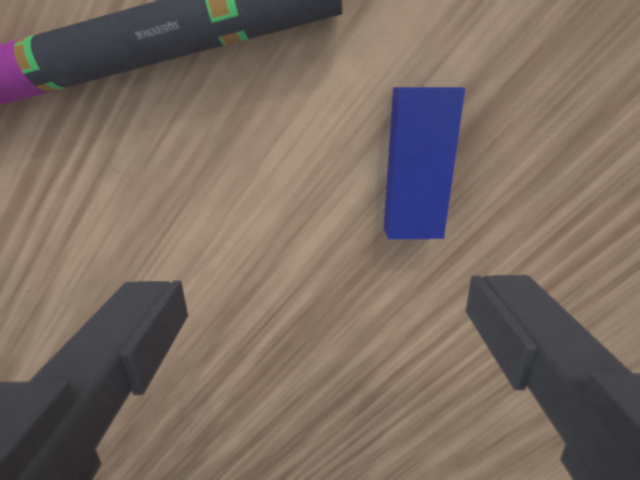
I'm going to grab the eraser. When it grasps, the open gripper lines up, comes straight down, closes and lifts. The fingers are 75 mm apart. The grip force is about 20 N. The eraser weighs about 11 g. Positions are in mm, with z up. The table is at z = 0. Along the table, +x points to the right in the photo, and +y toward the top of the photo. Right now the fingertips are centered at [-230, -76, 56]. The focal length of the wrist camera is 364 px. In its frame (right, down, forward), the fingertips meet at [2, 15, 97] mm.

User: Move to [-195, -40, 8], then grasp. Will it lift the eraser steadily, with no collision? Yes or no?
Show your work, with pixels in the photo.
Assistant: Open fingertips: [317, 134] and [533, 129]
Their height above the table: 8 mm
Way in: clear.
The fingers overlap it by 4 mm from their tips.
Width at the pads: 21 mm
Once gripped, the pads press on it head-on.
Weight: about 11 g
Center of mass: [419, 166], 12 mm horizontally from the middle of where it's gripped
The pads can hold that.
Answer: Yes
